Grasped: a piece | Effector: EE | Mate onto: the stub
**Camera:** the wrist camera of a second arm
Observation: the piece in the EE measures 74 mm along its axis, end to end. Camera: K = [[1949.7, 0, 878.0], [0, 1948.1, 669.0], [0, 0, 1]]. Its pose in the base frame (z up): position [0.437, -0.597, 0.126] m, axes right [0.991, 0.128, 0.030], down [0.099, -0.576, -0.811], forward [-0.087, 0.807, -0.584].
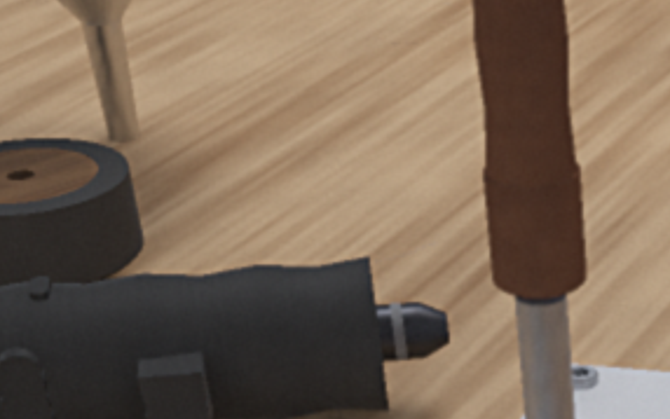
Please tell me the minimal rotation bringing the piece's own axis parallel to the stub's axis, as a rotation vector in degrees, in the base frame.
[0, 0, 0]

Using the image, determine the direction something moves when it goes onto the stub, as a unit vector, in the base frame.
[0.00, 0.00, -1.00]

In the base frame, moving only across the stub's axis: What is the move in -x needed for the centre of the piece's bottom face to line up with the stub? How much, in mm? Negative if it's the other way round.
0

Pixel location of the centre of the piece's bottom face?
[540, 279]

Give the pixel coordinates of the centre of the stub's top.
[540, 294]

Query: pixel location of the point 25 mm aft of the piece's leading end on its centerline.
[522, 54]

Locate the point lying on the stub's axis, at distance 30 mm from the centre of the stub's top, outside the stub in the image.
[519, 22]

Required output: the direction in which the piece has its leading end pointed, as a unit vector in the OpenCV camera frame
[-0.03, 0.81, 0.58]

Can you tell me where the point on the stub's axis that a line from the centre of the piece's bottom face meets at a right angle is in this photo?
[539, 280]

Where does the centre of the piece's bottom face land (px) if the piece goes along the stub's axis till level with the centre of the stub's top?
[541, 294]
